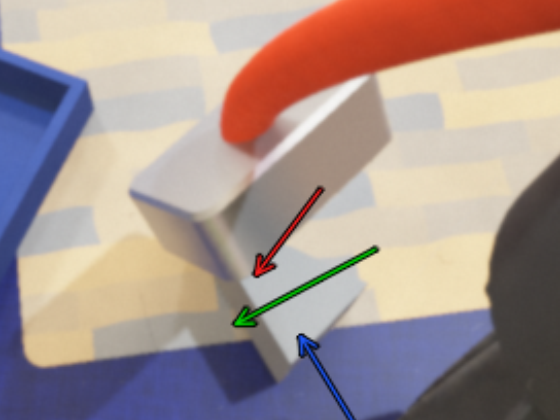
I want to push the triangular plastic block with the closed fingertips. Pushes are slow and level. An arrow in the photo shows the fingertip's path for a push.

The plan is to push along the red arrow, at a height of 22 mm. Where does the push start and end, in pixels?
From [320, 189] to [256, 274]

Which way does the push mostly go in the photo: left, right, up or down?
down

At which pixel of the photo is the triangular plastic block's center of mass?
[276, 295]

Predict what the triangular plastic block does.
It slides, and turns counterclockwise by about 35° (seen from above).
